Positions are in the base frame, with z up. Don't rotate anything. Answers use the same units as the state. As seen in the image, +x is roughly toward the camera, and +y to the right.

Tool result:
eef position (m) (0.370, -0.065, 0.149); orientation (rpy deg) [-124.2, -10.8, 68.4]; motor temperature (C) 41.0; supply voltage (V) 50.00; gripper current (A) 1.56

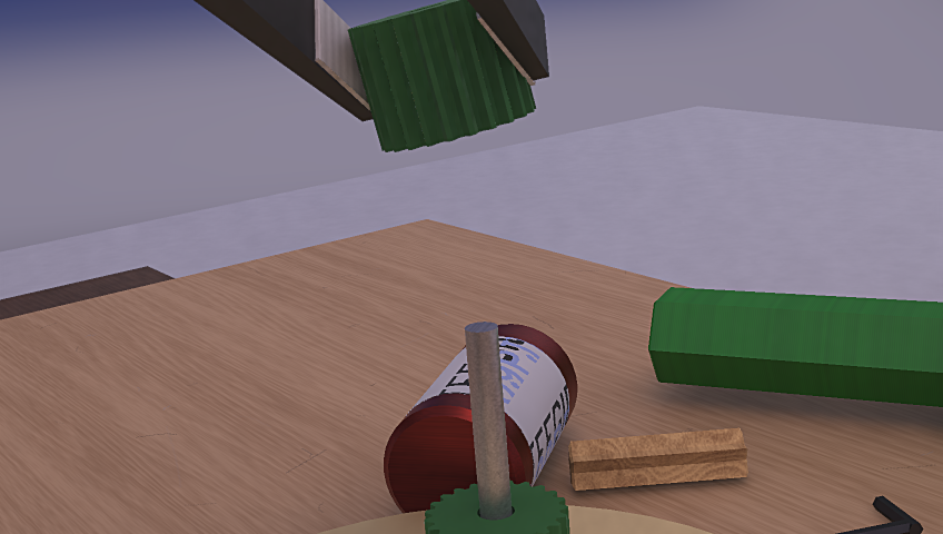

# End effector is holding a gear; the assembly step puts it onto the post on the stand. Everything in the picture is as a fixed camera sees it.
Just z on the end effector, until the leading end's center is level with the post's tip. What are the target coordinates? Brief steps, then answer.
Now at (0.370, -0.065, 0.149)
Move by (0.000, 0.000, -0.039)
x: 0.370 + 0.000 = 0.370
y: -0.065 + 0.000 = -0.065
z: 0.149 - 0.039 = 0.110
Final answer: (0.370, -0.065, 0.110)
